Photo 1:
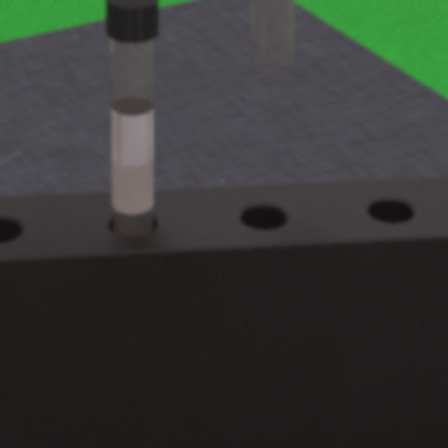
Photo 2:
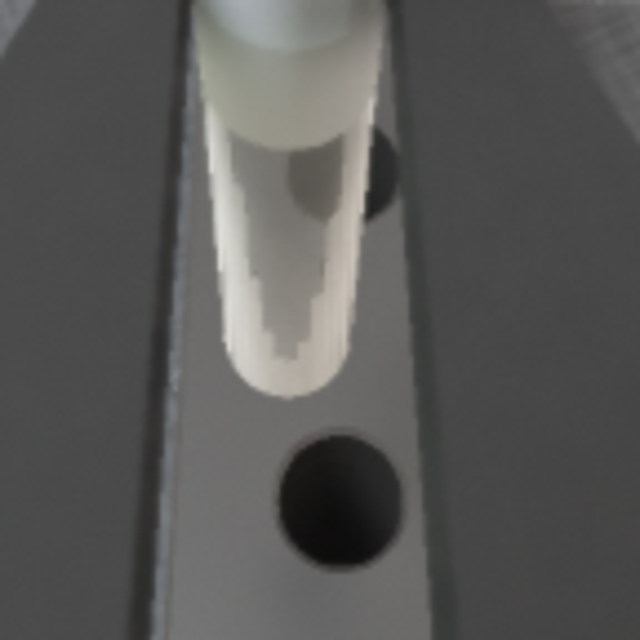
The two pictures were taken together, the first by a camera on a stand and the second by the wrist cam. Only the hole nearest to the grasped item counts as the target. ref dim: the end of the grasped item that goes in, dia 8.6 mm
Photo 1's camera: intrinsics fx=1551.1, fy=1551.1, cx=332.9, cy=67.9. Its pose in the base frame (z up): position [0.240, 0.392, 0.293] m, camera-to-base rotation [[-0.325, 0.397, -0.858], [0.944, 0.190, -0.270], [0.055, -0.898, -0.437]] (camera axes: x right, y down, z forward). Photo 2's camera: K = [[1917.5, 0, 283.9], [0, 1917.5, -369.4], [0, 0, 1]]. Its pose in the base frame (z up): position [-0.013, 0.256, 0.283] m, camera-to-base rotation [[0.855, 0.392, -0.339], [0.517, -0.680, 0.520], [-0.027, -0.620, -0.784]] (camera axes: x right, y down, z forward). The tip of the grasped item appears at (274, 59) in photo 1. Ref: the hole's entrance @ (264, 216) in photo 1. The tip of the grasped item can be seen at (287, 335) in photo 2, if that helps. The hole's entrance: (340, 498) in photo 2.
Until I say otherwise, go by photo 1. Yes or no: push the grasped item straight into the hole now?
No. Tilt the grasped item's top 3 degrees right and 2 degrees away from the camera, pivoting on its tip. Shift the grasped item 0.7 mm left and 3.6 mm toward the camera. Then slide it straight in.
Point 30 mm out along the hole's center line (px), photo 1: (269, 94)
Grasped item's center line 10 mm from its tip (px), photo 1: (273, 17)
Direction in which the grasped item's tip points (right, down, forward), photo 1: [-0.01, 0.88, 0.47]
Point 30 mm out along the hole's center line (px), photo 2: (338, 385)
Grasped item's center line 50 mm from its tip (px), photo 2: (289, 37)
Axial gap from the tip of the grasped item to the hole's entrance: 36.4 mm
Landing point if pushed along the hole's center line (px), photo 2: (299, 480)
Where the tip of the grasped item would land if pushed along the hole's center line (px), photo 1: (267, 207)

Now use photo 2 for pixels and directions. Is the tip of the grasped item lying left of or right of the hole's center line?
Left

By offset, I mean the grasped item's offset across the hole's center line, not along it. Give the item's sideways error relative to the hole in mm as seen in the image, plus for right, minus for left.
-3.4 mm
